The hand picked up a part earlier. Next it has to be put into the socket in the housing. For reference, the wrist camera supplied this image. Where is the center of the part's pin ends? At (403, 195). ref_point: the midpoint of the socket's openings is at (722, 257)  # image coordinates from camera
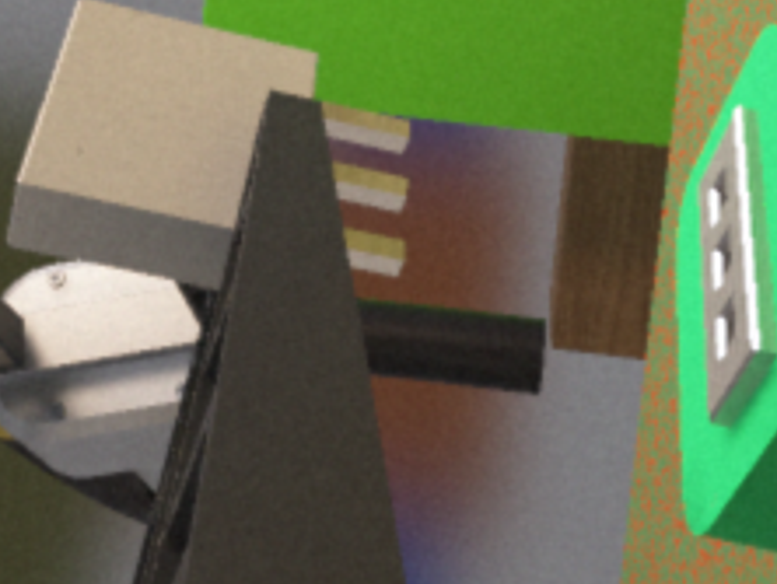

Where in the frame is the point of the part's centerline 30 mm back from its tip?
(105, 128)
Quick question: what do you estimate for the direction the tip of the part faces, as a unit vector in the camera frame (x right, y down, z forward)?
[0.96, 0.24, 0.15]
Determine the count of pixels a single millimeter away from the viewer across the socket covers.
2.9
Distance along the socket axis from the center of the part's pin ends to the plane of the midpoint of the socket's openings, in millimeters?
32.4 mm
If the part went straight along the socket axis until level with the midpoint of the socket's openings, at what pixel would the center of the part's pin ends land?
(720, 261)
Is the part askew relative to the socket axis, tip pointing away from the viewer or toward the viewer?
Away
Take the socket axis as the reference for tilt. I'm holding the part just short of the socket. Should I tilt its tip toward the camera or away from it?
Toward the camera.
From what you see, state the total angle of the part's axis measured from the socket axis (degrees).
8 deg
